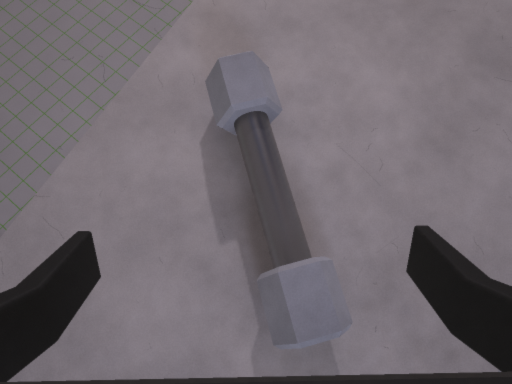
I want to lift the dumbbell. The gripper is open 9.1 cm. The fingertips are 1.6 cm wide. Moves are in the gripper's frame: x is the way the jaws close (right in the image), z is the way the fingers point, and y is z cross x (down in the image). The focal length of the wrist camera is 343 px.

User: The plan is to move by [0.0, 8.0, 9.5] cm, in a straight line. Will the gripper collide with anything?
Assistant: Yes.
